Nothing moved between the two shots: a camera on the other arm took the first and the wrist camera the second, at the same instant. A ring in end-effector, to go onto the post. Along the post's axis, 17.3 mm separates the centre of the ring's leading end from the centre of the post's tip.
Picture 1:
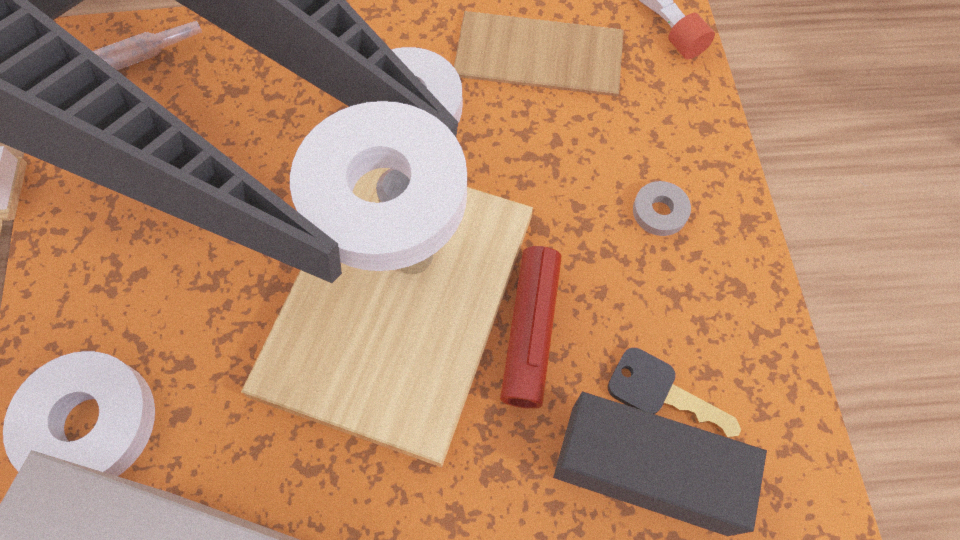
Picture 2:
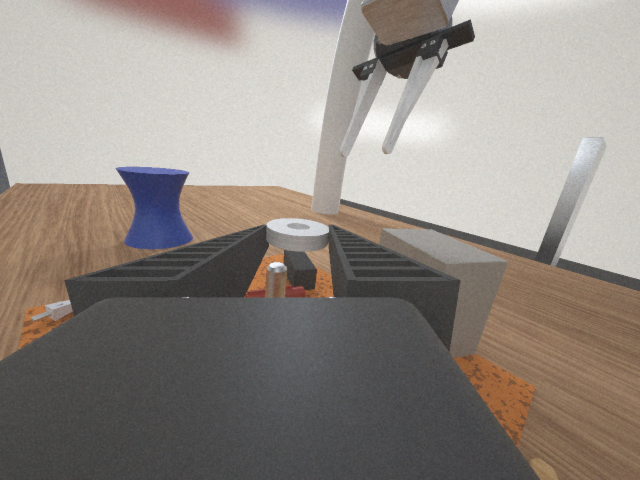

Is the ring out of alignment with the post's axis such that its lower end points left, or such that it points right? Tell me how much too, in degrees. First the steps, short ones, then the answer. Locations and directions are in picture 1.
Lower end at [383, 194]
10 mm back along its center line: [378, 174]
If it were straight, that would be at [378, 174]
The difference has a component of 0.0 px left
At about 4.19 px/mm, that's 0.0 / 4.19 = 0.0 mm
Its rear end leans asin(0.0 / 10) = 0° that way
Final answer: 0°
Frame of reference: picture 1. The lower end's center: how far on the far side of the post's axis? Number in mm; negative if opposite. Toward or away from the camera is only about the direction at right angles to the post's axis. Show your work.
Picture 1: lower end at [383, 194], post at [400, 183]
Picture 2: lower end at [297, 240], post at [277, 265]
Let g be the gap along the axis, d the offset away from picture 1's camera, and s the offset to the right in picture 1
s ≈ -4.9 mm
In picture 1 it looks -2.0 mm out along the axis: 0.51 g + 0.86 d + 0.02 s = -2.0
In picture 2 it looks 17.6 mm out along the axis: 0.91 g - 0.27 d + 0.31 s = 17.6
Solving: g = 17.3 mm, d = -12.5 mm
Final answer: -12.5
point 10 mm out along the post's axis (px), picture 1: [396, 165]
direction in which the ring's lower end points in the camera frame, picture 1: [-0.02, 0.40, 0.92]
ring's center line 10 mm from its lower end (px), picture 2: [298, 226]
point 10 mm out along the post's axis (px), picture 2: [277, 251]
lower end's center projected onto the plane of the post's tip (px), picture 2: [295, 263]
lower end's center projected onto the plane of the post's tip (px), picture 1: [390, 225]
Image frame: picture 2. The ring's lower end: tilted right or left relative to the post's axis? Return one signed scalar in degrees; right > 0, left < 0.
0
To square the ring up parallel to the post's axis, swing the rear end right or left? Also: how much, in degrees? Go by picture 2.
0°
